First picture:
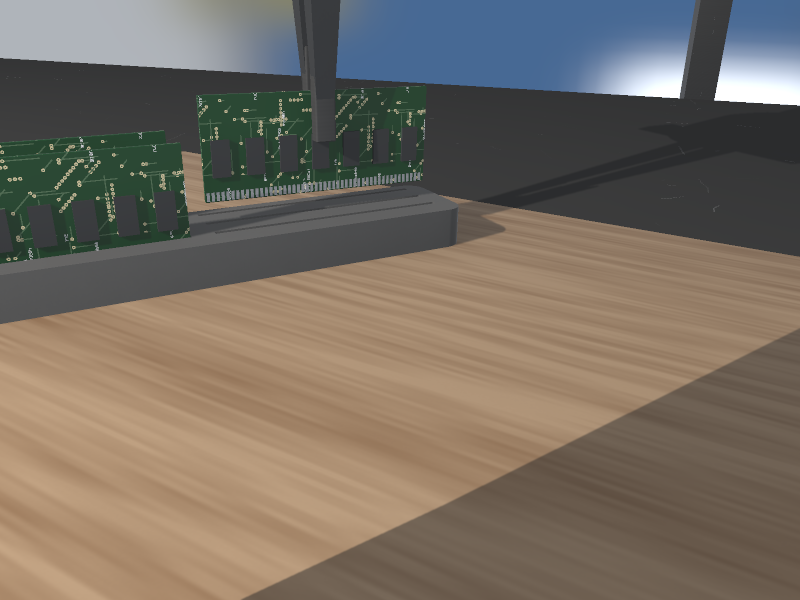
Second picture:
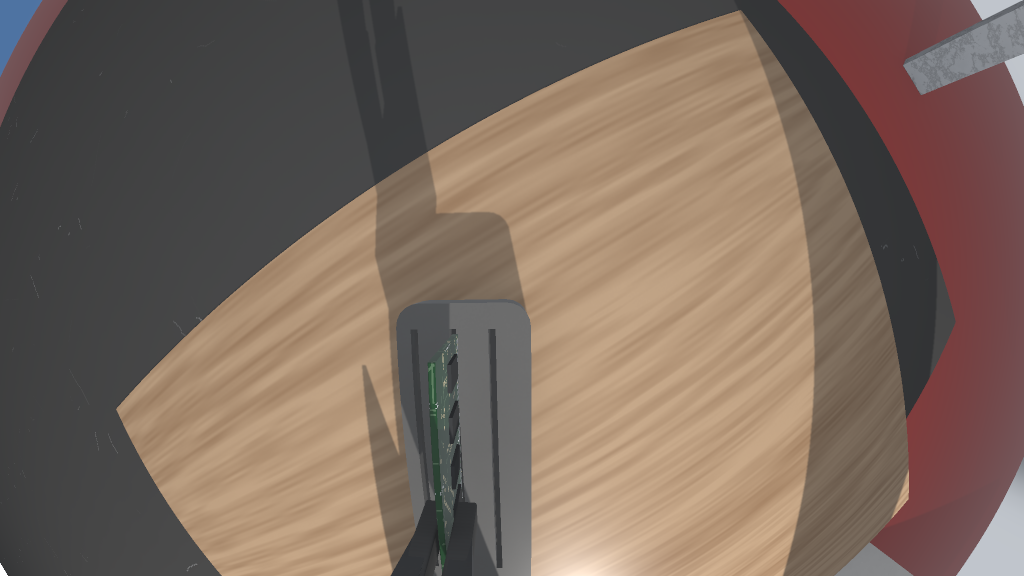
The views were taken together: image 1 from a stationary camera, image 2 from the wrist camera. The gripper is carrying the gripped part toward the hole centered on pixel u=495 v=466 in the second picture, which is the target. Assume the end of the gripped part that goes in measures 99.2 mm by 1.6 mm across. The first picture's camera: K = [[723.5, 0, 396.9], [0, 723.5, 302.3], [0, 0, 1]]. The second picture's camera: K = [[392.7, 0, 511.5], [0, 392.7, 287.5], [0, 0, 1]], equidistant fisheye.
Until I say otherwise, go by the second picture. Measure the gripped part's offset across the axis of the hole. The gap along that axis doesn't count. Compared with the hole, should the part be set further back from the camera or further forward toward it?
Further forward
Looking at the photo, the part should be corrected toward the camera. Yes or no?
Yes
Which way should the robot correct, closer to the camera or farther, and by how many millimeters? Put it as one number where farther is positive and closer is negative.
-1.9 mm
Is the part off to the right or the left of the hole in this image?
The left
